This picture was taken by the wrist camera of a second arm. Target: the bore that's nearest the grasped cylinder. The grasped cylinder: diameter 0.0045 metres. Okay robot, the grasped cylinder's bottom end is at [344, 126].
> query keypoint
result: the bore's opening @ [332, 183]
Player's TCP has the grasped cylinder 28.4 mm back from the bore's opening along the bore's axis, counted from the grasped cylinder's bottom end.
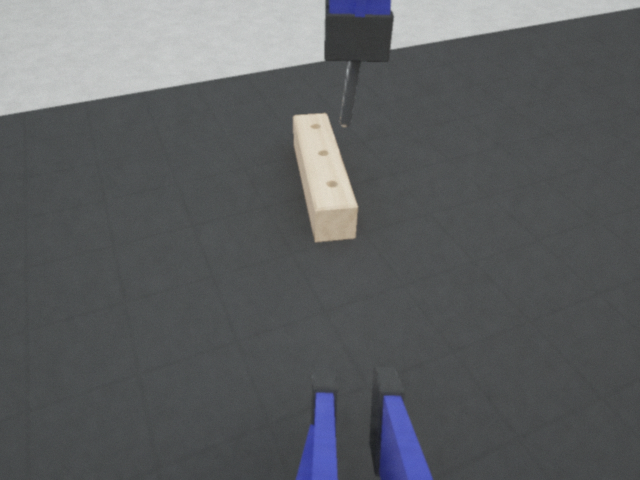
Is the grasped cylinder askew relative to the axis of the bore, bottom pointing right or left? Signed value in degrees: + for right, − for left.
-5
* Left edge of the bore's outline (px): [326, 183]
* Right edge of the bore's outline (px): [338, 184]
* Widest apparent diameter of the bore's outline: 12 px
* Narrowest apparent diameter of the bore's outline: 7 px
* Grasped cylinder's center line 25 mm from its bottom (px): [354, 64]
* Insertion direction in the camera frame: [-0.01, 0.74, 0.68]
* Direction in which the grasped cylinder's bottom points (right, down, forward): [-0.10, 0.73, 0.67]
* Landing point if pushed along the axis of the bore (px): [341, 184]
